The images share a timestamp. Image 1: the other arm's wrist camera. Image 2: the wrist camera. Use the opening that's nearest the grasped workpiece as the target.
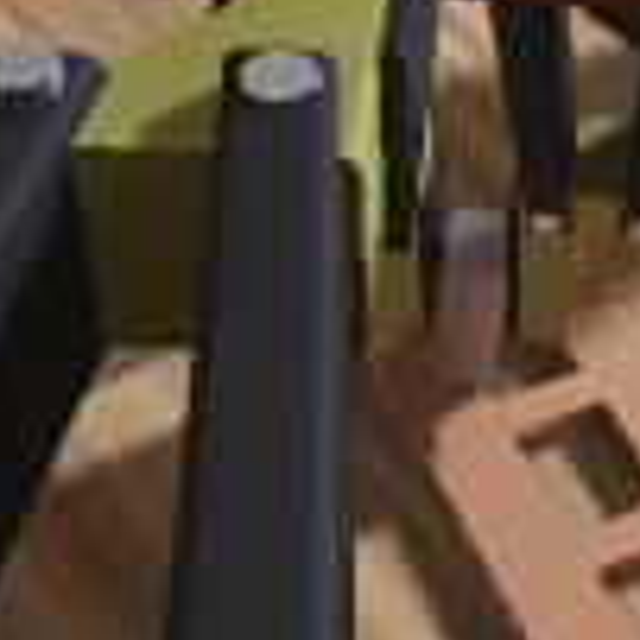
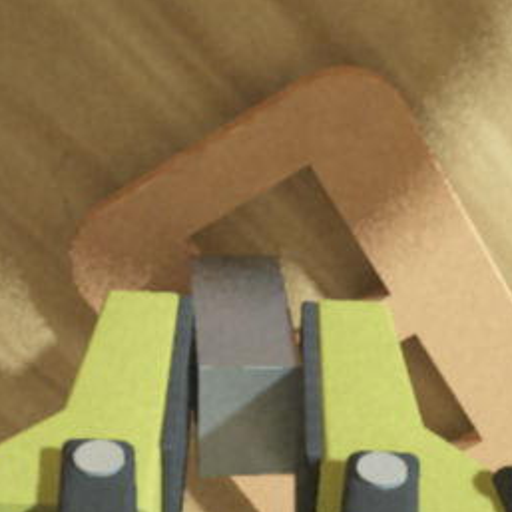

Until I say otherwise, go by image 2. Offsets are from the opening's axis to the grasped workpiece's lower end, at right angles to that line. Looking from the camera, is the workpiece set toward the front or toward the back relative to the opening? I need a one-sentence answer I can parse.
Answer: It is set toward the back.
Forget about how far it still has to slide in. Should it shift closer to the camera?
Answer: Yes
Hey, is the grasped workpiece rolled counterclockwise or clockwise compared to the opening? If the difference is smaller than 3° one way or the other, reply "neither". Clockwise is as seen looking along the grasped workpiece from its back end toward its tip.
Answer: Clockwise
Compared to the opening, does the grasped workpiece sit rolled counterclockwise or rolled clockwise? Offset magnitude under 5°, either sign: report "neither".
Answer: Clockwise
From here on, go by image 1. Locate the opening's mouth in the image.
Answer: (510, 341)
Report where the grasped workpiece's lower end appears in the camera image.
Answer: (466, 346)
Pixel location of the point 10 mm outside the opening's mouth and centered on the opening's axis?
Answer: (516, 302)
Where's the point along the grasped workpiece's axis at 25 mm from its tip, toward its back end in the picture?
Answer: (479, 247)
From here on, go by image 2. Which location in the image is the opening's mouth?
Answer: (290, 267)
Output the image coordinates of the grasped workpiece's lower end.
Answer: (232, 306)
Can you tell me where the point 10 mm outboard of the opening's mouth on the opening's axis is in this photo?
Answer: (298, 306)
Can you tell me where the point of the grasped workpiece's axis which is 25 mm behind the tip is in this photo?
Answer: (248, 417)
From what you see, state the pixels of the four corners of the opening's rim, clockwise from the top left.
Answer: (183, 239), (309, 164), (391, 294), (272, 361)
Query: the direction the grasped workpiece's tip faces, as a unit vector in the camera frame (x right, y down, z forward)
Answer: [-0.08, -0.55, 0.83]
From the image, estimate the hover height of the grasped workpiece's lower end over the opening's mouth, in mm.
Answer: 2.0 mm
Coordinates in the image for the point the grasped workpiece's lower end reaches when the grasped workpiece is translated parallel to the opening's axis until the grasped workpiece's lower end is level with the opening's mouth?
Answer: (231, 298)
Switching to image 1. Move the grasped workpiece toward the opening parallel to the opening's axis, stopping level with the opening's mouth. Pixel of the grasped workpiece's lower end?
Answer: (465, 354)
